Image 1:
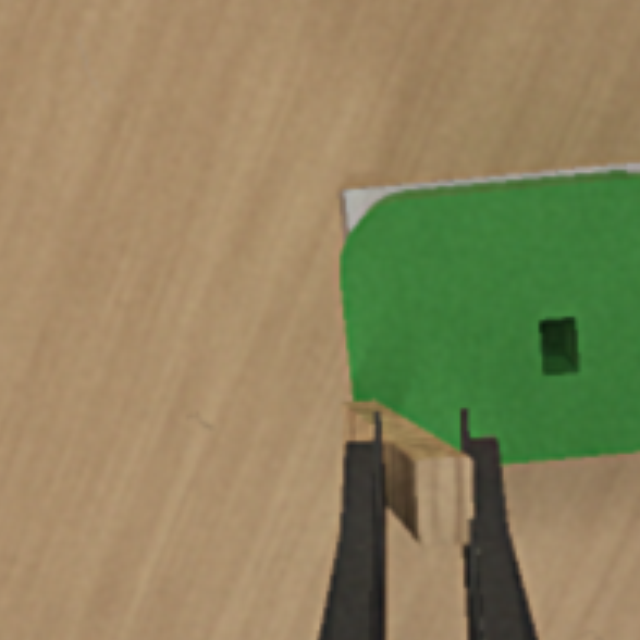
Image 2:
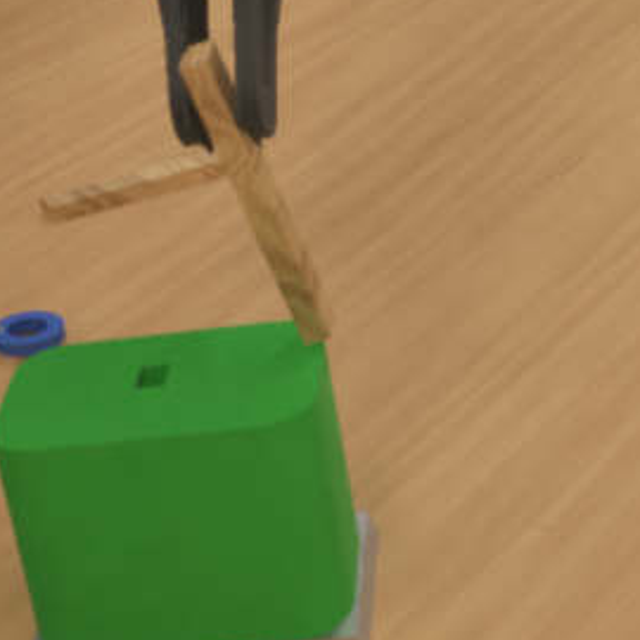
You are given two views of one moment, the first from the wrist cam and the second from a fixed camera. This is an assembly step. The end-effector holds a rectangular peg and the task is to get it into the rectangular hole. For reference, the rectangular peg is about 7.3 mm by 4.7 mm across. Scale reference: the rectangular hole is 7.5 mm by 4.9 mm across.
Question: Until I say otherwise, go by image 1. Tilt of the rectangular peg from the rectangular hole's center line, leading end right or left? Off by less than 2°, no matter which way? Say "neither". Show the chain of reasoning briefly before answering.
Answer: Leading end at x=360, y=429
50 mm back along its center line: x=439, y=496
If it were straight, that would be at x=330, y=577
The difference has a component of 109.1 px right
At about 11.72 px/mm, that's 109.1 / 11.72 = 9.3 mm
Its tail end leans asin(9.3 / 50) = 11° that way, so its leading end points left
Final answer: left

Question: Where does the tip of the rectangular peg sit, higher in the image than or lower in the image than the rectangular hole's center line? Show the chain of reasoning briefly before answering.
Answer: Leading end at x=360, y=429, rectangular hole at x=559, y=346
Gap along the axis ≈ 1.0 mm
Pushed straight in, it lands at x=360, y=427
Its miss has a component of 80.5 px toward the bottom of the picture
Scale that way ≈ 7.46 px/mm
Offset = 80.5 / 7.46 = 10.8 mm
Final answer: lower

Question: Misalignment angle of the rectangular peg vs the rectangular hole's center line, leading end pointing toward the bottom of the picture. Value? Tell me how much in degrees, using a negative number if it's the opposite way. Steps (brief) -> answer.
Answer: Leading end at x=360, y=429
50 mm back along its center line: x=439, y=496
If it were straight, that would be at x=330, y=577
The difference has a component of 75.1 px toward the top of the picture
At about 11.15 px/mm, that's 75.1 / 11.15 = 6.7 mm
Its tail end leans asin(6.7 / 50) = 8° that way, so its leading end points toward the bottom of the picture
Final answer: 8

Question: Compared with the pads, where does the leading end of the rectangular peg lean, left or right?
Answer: left
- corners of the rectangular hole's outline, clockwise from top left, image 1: x=538, y=319, x=576, y=316, x=580, y=373, x=542, y=376
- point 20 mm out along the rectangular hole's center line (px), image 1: x=582, y=378
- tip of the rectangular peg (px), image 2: x=319, y=328
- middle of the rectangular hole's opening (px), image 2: x=152, y=376
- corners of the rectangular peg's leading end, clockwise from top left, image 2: x=308, y=319, x=335, y=312, x=331, y=338, x=304, y=345
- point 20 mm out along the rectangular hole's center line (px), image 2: x=128, y=263
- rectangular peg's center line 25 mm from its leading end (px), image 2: x=263, y=202
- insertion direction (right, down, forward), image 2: [0.17, 0.91, 0.38]
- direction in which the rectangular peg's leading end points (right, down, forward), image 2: [0.37, 0.81, 0.44]
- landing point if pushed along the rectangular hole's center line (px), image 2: x=320, y=334

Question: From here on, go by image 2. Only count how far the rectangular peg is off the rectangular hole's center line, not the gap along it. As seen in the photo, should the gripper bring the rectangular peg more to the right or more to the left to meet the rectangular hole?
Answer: It should bring it more to the left.

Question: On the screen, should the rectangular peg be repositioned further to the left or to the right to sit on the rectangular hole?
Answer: It should be repositioned further to the left.
